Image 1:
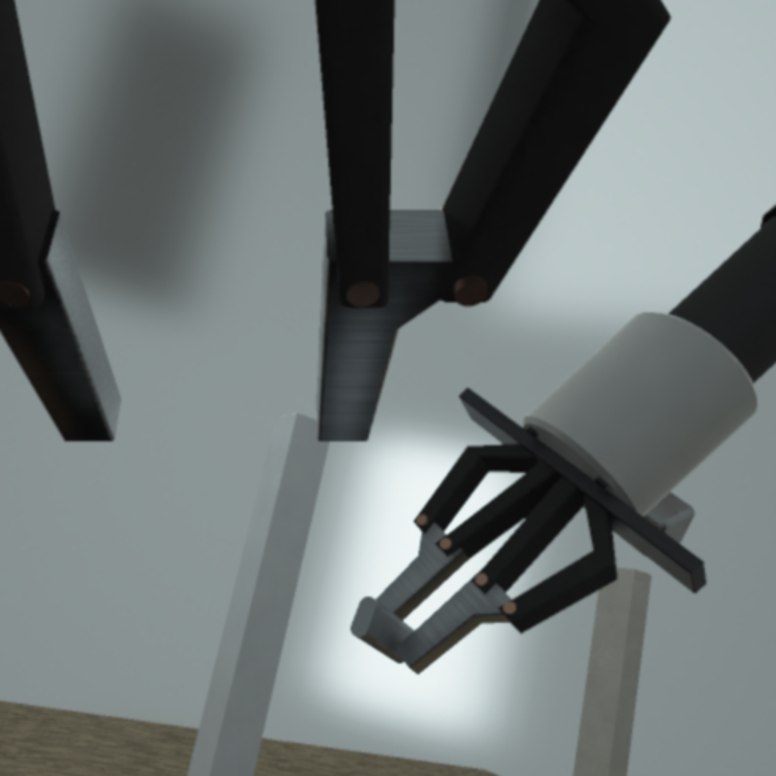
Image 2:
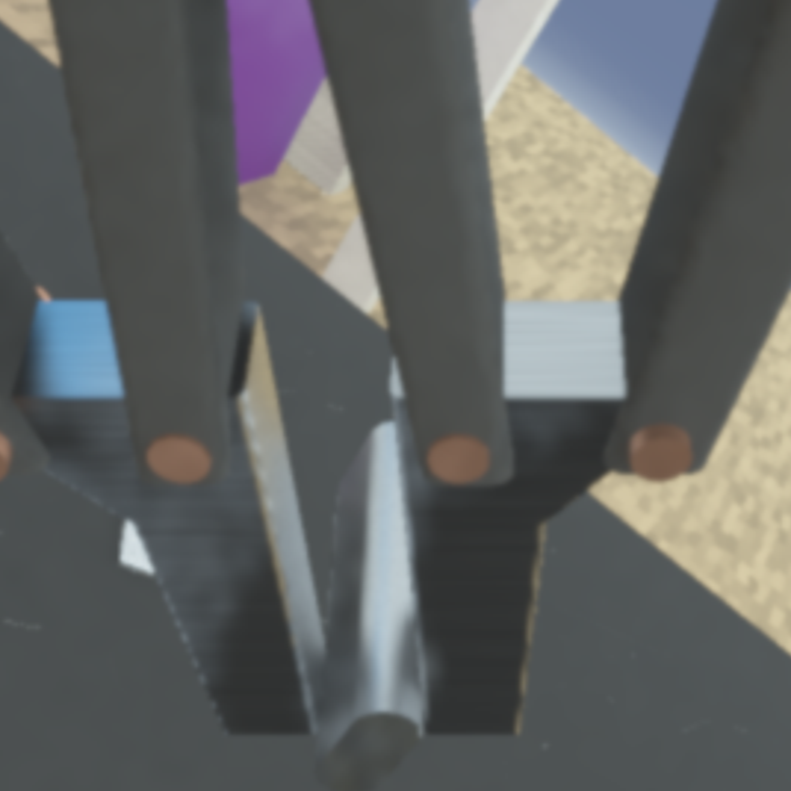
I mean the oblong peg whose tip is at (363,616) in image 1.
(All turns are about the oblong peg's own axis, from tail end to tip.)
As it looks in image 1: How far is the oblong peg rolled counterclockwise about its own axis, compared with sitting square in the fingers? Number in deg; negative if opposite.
29
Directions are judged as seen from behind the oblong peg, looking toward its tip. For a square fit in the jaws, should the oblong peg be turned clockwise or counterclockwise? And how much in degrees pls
Counterclockwise, 29°
